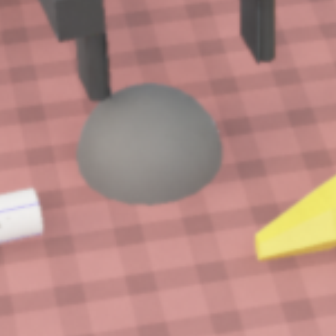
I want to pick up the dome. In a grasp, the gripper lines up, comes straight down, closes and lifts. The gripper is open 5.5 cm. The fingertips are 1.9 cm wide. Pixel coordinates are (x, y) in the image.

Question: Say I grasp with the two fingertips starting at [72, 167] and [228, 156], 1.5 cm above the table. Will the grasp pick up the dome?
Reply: No.
